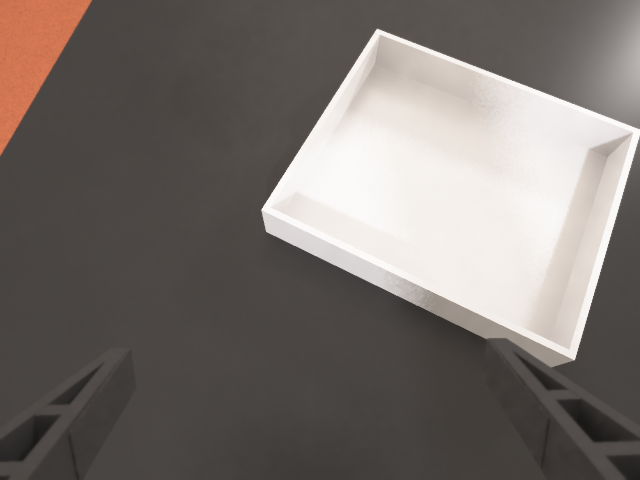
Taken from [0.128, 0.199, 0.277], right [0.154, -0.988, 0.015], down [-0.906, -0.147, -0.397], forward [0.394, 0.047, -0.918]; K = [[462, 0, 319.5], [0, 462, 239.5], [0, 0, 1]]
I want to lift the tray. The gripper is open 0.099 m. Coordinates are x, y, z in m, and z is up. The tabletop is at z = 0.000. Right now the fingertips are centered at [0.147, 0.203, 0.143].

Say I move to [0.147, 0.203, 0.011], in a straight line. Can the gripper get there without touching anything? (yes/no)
yes

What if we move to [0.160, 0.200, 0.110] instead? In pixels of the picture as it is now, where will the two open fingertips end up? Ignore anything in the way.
[185, 347] and [461, 339]

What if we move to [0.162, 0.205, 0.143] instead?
[143, 315] and [478, 306]
